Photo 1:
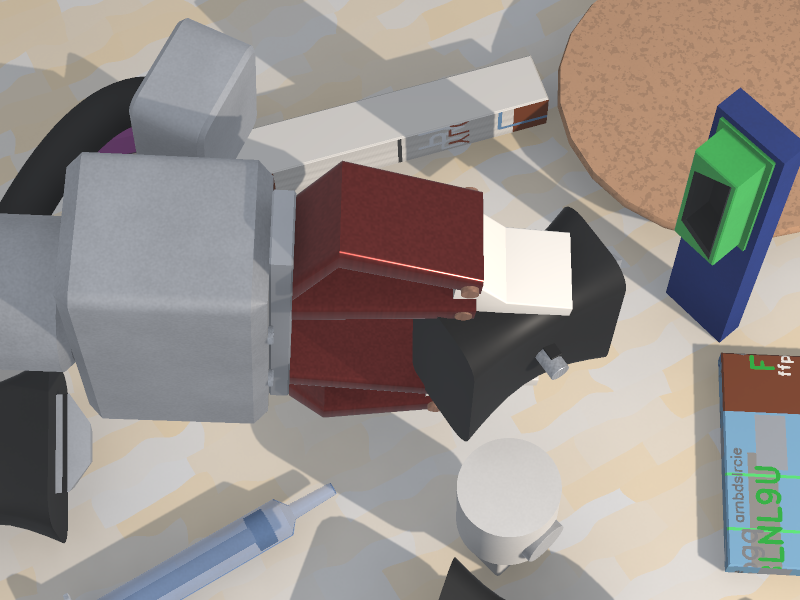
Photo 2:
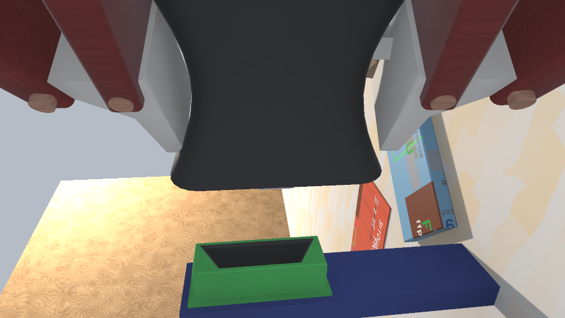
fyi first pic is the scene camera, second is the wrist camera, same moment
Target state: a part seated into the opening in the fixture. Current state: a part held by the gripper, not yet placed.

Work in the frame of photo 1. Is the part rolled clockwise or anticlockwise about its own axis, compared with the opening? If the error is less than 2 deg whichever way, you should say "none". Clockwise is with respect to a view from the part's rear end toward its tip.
none

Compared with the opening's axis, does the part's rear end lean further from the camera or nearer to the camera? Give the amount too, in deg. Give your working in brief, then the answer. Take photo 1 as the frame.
If it were straight, the part would be seen about 67° from end-on
It's seen about 69° from end-on
Its rear end leans 69 - 67 = 2° further from the camera, so its tip points nearer to the camera
Final answer: 2 deg further

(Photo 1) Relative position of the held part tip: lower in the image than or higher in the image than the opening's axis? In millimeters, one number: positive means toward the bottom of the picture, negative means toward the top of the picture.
-3.3

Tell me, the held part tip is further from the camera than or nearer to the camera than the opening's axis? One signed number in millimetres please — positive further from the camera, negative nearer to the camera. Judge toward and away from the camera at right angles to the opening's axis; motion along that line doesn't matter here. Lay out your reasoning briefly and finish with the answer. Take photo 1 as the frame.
Photo 1: tip at (615, 266), opening at (703, 210)
Photo 2: tip at (275, 185), opening at (259, 253)
Let g be the gap along the axis, d the offset away from photo 1's camera, and s the offset downward in photo 1
s ≈ -3.3 mm
In photo 1 it looks 28.8 mm out along the axis: 0.89 g + 0.45 d = 28.8
In photo 2 it looks 5.3 mm across the axis (right is positive): 0.97 d + 0.24 s = 5.3
Solving: g = 29.2 mm, d = 6.3 mm
Final answer: 6.3
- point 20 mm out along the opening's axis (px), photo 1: (653, 251)
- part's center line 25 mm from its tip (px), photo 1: (543, 310)
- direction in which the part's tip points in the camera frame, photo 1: [0.84, -0.49, 0.24]
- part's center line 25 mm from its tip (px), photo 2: (277, 111)
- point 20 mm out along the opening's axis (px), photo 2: (258, 203)
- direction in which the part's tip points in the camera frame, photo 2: [-0.02, 0.84, 0.54]
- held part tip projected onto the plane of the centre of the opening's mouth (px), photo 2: (274, 261)
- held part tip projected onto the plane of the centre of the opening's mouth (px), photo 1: (688, 207)

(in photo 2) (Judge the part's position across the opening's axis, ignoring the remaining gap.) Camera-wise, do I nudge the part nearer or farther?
farther
